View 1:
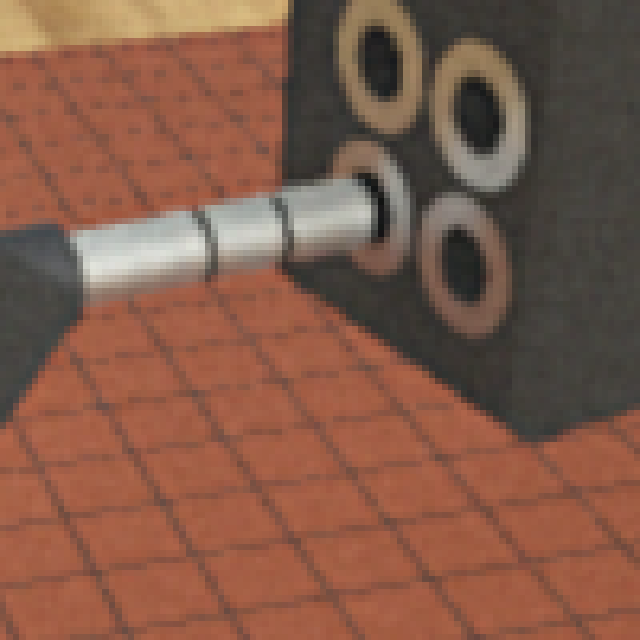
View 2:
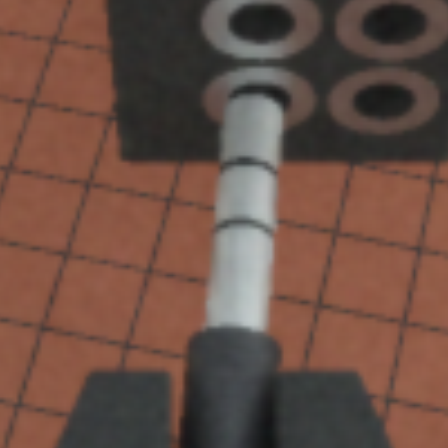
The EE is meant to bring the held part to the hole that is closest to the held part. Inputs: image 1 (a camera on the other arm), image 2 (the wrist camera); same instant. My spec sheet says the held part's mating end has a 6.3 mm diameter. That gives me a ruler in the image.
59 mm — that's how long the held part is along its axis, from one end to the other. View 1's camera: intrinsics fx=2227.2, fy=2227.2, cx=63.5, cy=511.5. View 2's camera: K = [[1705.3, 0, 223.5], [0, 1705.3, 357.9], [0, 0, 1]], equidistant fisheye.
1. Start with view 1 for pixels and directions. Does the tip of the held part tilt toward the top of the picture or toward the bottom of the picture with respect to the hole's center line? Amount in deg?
Down, 2 degrees
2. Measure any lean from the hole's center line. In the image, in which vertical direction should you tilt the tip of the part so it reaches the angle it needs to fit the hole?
Up
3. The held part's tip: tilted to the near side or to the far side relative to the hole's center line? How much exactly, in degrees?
Near side, 4 degrees
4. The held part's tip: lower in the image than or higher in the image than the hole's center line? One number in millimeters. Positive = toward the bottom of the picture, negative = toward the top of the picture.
0
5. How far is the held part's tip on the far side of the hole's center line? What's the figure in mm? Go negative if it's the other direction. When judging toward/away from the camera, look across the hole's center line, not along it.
1
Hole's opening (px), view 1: (369, 207)
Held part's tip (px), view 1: (362, 210)
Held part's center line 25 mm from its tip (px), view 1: (113, 263)
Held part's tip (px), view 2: (253, 105)
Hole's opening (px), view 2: (259, 100)
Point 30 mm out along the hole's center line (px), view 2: (262, 343)
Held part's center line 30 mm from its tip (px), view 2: (234, 348)
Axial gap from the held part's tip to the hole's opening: 0 mm
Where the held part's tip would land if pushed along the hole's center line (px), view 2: (253, 103)
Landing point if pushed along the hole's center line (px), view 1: (365, 210)
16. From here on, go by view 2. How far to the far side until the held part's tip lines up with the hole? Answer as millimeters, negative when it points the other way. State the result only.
0
